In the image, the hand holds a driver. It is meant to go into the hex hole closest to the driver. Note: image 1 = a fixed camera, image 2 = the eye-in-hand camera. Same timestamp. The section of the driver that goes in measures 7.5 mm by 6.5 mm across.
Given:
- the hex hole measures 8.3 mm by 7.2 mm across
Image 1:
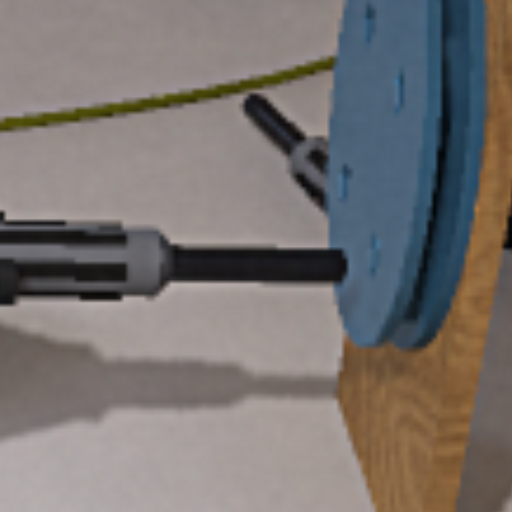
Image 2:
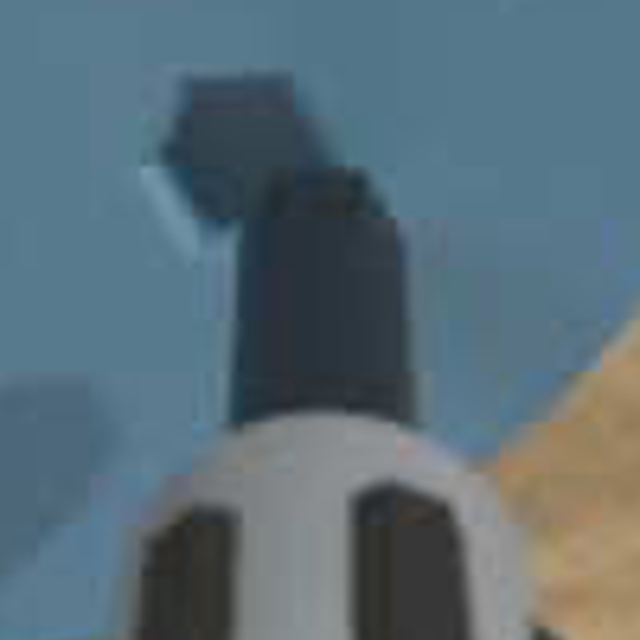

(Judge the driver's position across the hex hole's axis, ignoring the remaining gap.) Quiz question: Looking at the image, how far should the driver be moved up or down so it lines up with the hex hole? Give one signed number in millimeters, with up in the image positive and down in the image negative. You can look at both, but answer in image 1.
+2.5 mm

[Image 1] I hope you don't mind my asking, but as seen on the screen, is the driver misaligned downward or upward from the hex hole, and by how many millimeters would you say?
Downward, 2.5 mm

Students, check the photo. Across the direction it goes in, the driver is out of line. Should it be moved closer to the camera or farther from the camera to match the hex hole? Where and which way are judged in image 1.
Farther

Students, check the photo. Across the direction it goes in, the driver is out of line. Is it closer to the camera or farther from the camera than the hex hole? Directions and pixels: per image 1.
Closer

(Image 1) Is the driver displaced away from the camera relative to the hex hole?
No

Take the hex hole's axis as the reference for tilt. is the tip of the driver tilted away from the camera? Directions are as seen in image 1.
yes

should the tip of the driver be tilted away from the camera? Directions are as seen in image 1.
no

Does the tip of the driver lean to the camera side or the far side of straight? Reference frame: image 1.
It leans to the far side, by 2°.
